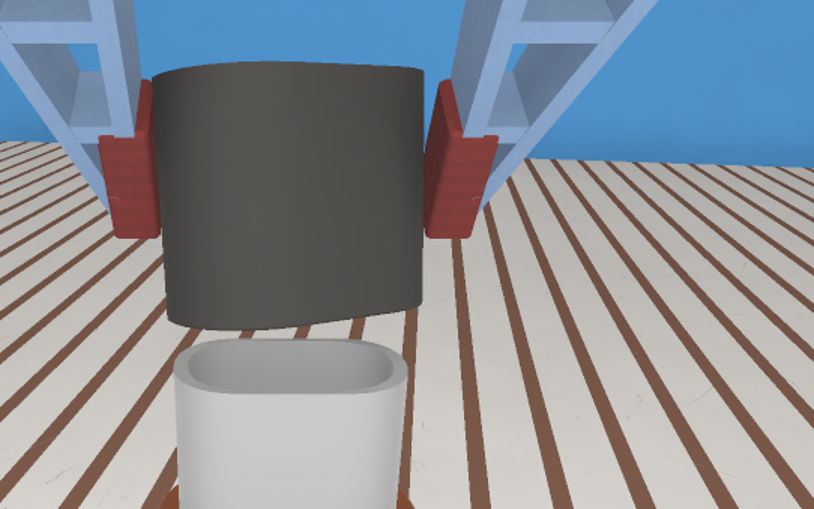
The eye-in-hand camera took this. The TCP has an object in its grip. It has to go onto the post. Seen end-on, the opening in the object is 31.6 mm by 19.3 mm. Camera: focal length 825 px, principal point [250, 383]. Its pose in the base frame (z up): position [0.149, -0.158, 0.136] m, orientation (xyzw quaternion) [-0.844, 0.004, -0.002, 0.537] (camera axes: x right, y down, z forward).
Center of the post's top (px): [290, 364]
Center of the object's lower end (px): [297, 310]
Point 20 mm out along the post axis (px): [293, 211]
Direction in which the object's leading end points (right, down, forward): [0.04, 0.97, 0.23]
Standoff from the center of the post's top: 7 mm
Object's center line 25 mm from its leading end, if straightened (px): [302, 108]
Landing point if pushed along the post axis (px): [296, 356]
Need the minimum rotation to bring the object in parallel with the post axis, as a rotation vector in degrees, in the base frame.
[12, 2, 0]
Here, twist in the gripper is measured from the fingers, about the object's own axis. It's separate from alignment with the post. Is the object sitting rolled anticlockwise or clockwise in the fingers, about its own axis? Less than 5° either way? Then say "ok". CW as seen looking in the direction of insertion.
Anticlockwise
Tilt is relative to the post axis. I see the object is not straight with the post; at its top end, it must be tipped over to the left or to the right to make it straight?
It must be tipped to the right.
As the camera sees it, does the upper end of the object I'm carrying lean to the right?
No
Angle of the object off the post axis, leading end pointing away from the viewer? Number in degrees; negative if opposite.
-11
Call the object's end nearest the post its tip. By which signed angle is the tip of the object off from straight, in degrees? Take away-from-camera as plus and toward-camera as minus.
-11°
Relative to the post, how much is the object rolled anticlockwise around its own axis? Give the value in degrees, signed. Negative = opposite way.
31
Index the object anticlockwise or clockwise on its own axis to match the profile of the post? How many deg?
Clockwise, 31°
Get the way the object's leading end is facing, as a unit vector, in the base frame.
[0.04, -0.20, -0.98]
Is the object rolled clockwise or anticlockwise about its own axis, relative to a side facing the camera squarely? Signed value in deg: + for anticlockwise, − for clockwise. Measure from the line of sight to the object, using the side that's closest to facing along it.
34
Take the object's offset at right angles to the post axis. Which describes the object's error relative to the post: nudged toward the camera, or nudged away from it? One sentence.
It's nudged away from the camera.
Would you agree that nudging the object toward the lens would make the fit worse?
No
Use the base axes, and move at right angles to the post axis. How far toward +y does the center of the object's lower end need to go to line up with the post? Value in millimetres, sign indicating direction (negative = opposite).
-2
